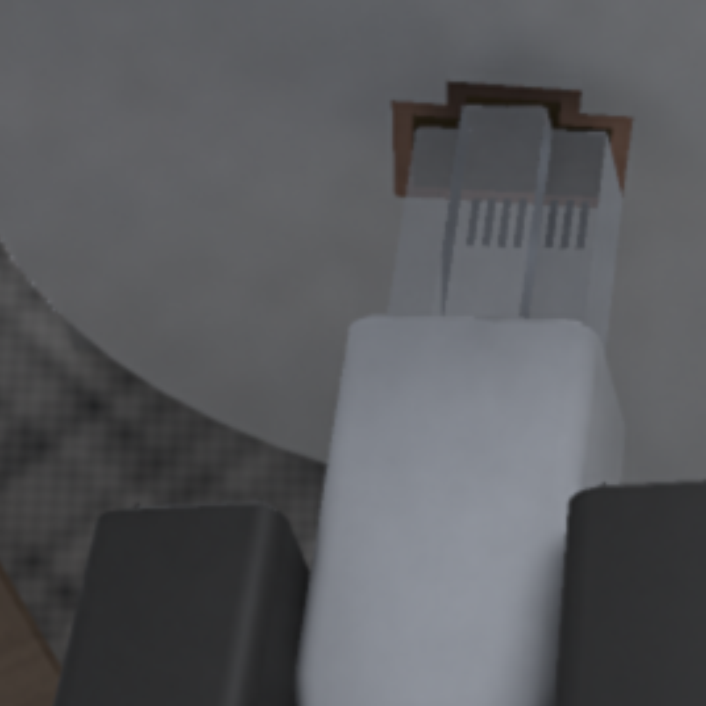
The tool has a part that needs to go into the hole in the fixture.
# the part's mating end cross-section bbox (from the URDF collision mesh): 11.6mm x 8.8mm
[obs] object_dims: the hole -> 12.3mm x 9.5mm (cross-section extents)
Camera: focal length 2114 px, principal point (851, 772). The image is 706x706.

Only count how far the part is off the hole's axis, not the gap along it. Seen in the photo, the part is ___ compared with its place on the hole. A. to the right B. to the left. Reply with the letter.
A

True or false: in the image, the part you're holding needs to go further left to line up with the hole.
True

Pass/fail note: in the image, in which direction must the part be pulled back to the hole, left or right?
Left

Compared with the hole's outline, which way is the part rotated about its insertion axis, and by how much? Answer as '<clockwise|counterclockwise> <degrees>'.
counterclockwise 13

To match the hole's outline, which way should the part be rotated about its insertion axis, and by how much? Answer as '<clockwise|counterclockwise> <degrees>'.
clockwise 13

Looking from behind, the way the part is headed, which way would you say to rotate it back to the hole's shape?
Clockwise.

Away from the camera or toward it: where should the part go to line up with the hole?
Away from it

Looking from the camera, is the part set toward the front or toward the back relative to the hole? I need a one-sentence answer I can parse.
It is set toward the front.

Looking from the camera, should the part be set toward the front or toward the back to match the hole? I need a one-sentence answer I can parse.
It should be set toward the back.

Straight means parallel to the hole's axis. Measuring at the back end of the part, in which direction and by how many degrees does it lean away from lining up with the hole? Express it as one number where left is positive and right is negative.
+6°
